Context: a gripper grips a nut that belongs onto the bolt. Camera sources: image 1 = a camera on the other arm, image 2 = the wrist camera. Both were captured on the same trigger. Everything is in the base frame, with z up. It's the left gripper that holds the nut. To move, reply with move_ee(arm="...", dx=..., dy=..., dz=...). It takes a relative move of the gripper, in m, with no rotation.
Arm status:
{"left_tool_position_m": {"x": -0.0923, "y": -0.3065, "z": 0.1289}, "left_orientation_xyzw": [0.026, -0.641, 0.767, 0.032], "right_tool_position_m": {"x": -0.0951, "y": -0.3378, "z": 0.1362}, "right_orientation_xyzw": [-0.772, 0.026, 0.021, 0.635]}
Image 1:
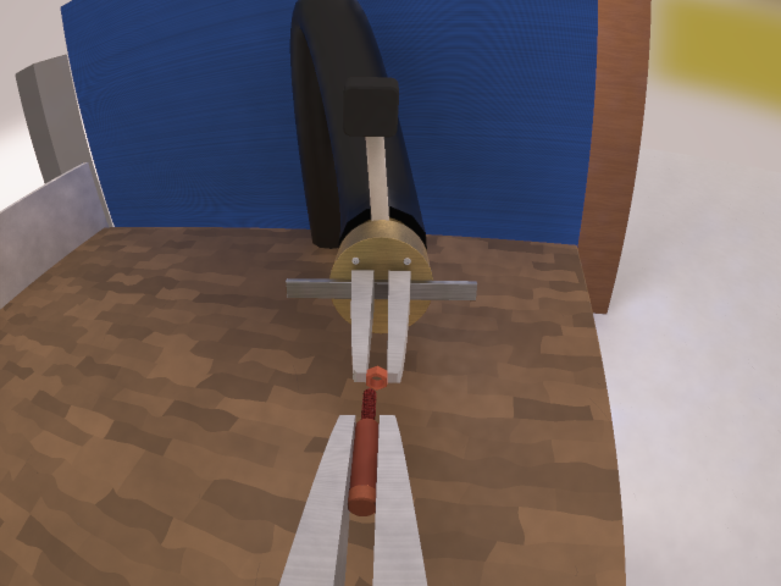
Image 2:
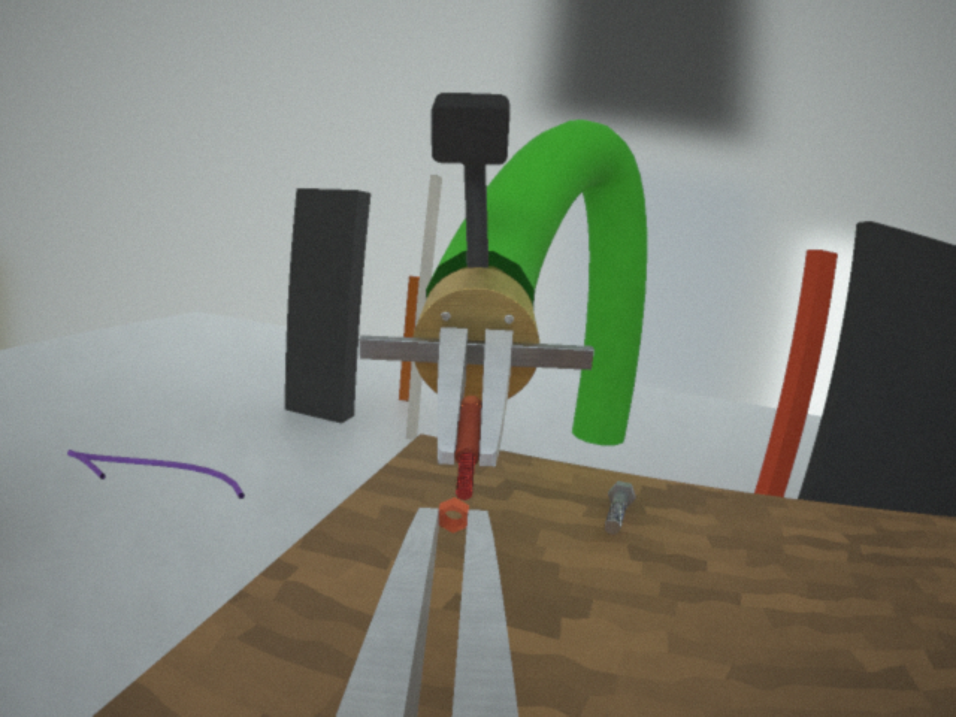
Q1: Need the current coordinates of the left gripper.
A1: {"x": -0.0923, "y": -0.3065, "z": 0.1289}
